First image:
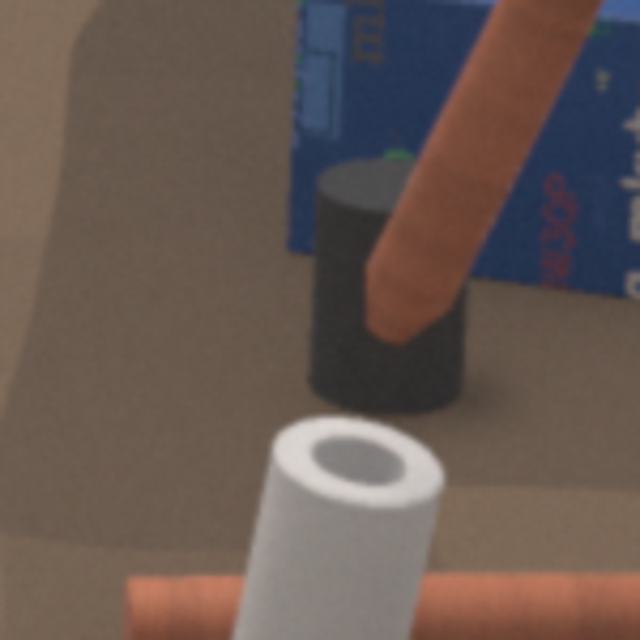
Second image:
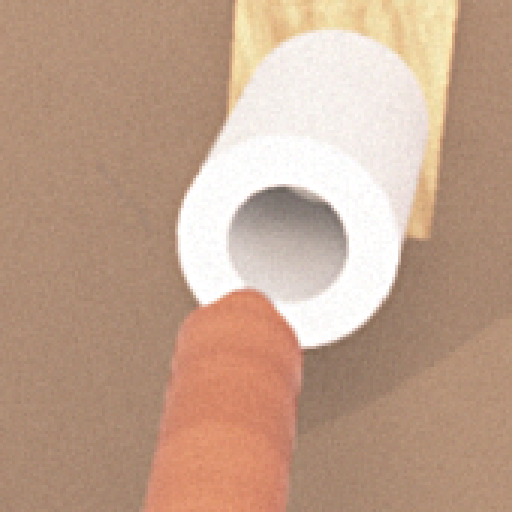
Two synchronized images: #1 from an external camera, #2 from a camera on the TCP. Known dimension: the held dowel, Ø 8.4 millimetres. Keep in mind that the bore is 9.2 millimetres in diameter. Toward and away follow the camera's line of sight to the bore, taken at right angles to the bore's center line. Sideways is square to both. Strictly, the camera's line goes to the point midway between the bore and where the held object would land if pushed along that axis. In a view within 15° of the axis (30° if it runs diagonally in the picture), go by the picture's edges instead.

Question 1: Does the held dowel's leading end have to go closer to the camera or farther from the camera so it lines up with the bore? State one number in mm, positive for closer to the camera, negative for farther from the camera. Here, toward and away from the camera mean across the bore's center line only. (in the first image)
-1.2
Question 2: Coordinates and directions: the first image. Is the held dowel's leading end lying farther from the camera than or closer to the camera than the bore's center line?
Closer
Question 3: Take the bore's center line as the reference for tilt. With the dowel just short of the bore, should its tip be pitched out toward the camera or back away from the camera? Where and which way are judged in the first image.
Out toward the camera
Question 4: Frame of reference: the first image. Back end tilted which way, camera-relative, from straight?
Toward the camera.
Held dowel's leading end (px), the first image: (387, 329)
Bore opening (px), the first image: (359, 459)
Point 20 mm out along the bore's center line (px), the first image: (401, 269)
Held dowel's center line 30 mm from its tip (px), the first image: (521, 61)
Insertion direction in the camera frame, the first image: [-0.17, 0.92, 0.36]
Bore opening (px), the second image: (287, 245)
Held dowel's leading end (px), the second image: (245, 312)
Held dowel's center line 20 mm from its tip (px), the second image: (219, 483)
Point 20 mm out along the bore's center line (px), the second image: (251, 336)
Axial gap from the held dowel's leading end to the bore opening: 14.4 mm
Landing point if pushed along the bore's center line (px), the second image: (271, 249)
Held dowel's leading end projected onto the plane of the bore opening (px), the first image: (357, 465)
